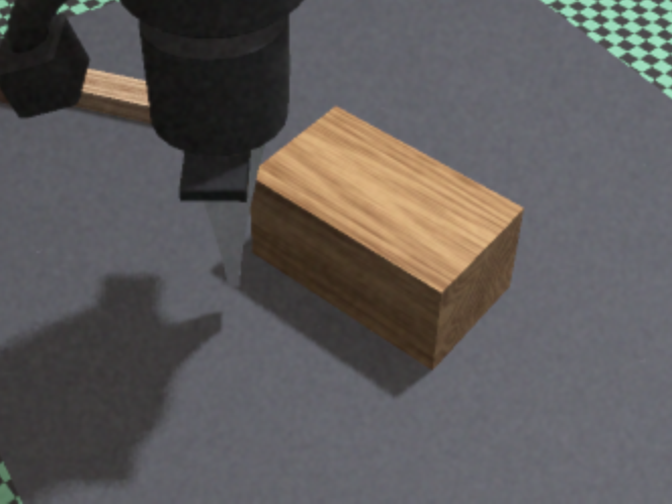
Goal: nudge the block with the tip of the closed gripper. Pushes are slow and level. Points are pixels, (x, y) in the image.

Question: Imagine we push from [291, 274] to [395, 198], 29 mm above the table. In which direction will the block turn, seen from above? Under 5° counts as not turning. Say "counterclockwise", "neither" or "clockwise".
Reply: clockwise
